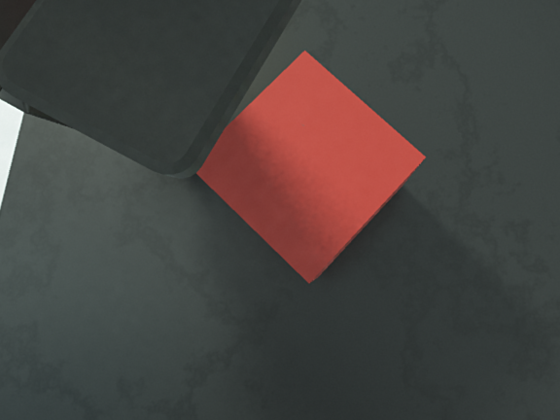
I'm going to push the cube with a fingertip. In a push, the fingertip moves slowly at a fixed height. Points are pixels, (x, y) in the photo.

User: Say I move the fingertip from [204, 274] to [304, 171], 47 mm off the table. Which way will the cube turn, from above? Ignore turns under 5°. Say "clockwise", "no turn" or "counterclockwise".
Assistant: no turn
